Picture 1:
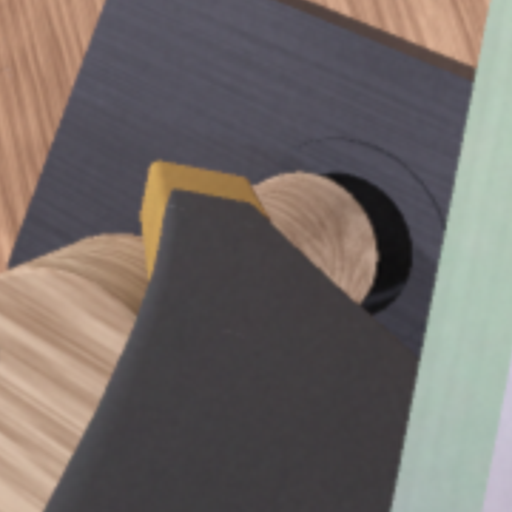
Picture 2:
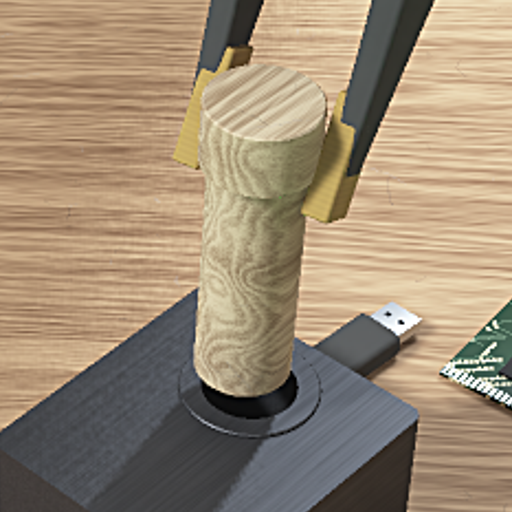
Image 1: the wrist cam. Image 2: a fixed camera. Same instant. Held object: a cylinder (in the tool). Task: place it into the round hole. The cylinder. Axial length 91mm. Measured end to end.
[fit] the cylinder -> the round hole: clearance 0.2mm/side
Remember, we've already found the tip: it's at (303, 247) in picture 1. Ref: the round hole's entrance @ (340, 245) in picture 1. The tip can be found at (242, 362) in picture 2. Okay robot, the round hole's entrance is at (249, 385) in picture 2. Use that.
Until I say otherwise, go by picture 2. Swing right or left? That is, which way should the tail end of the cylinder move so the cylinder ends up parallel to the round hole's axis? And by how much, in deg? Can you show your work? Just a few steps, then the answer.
Tip at (242, 362)
50 mm back along its center line: (254, 224)
If it were straight, that would be at (250, 221)
The difference has a component of 3.3 px right
At about 3.89 px/mm, that's 3.3 / 3.89 = 0.8 mm
Its tail end leans asin(0.8 / 50) = 1° that way, so its tip points left
Answer: 1° left

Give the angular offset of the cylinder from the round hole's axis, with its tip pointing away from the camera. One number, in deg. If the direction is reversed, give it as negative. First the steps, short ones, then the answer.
Tip at (242, 362)
50 mm back along its center line: (254, 224)
If it were straight, that would be at (250, 221)
The difference has a component of 2.2 px towards the camera
At about 2.45 px/mm, that's 2.2 / 2.45 = 0.9 mm
Its tail end leans asin(0.9 / 50) = 1° that way, so its tip points away from the camera
Answer: 1

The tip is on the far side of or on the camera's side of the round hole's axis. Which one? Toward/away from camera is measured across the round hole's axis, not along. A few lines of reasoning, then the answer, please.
Picture 2: tip at (242, 362), round hole at (249, 385)
Picture 1: tip at (303, 247), round hole at (340, 245)
Let g be the gap along the axis, d the offset away from picture 2's camera, and s the offset to the right in picture 2
s ≈ -2.3 mm
In picture 2 it looks 6.1 mm out along the axis: 0.73 g + 0.69 d = 6.1
In picture 1 it looks 5.7 mm out along the axis: 0.3 g - 0.88 d + 0.38 s = 5.7
Solving: g = 11.7 mm, d = -3.5 mm
Answer: camera's side

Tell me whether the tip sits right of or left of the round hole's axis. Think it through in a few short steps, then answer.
Tip at (242, 362), round hole at (249, 385)
Gap along the axis ≈ 11.7 mm
Pushed straight in, it lands at (240, 393)
Its miss has a component of 8.4 px left
Scale that way ≈ 3.64 px/mm
Offset = 8.4 / 3.64 = 2.3 mm
Answer: left
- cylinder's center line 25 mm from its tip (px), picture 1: (258, 279)
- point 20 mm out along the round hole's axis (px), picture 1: (312, 266)
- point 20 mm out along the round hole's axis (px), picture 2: (252, 331)
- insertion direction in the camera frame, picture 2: [0.06, 0.78, 0.62]
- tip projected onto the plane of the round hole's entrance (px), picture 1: (319, 236)
